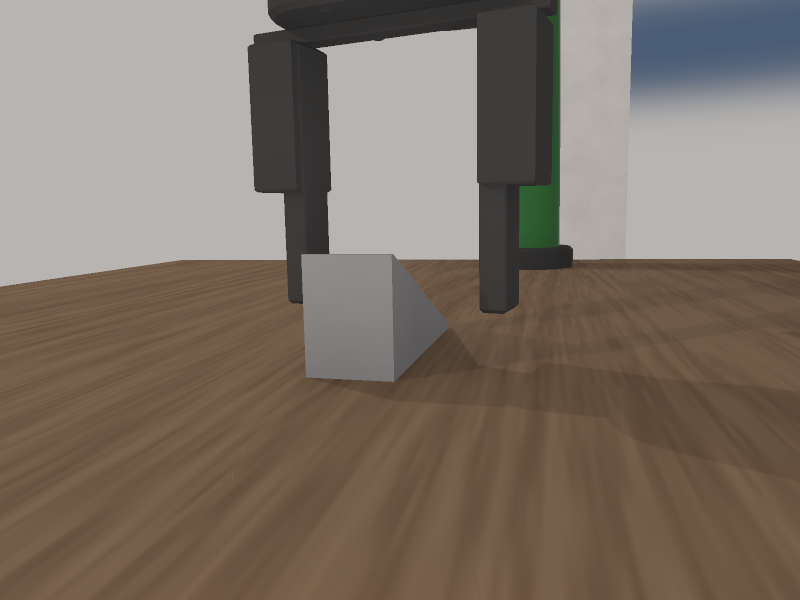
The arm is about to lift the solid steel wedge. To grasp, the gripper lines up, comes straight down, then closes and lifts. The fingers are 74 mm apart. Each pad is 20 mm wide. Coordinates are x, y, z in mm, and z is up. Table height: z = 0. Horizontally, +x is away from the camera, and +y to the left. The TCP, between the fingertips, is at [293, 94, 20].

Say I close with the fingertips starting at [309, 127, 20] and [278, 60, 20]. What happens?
It's held firmly, and lifts cleanly.
